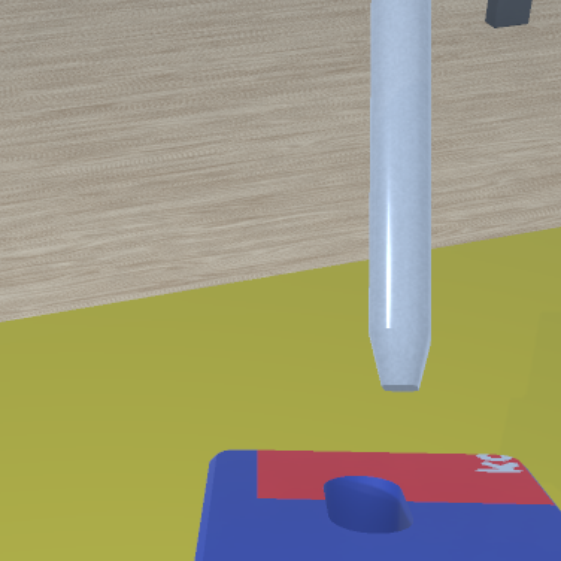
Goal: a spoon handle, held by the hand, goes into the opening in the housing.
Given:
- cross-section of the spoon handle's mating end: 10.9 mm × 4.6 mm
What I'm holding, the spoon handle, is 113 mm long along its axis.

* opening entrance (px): (366, 502)
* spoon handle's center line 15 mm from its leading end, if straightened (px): (409, 195)

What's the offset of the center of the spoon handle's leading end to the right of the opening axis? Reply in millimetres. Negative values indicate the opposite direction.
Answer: 2.3

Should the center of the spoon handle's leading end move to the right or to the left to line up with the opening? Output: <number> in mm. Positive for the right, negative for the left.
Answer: -2.3
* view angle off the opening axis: 69°
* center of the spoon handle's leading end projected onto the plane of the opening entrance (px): (394, 503)
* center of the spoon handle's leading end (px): (400, 388)

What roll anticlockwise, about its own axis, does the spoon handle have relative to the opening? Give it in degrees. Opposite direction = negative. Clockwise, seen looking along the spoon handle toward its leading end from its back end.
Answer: -11
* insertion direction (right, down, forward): [0.00, 0.98, 0.22]

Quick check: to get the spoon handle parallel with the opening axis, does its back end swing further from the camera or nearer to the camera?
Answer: nearer

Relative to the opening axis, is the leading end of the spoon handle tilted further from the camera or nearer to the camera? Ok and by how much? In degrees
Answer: nearer, 19°

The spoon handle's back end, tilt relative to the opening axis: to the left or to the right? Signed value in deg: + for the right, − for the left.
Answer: -2

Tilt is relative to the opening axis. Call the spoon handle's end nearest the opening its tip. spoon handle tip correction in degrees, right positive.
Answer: -2
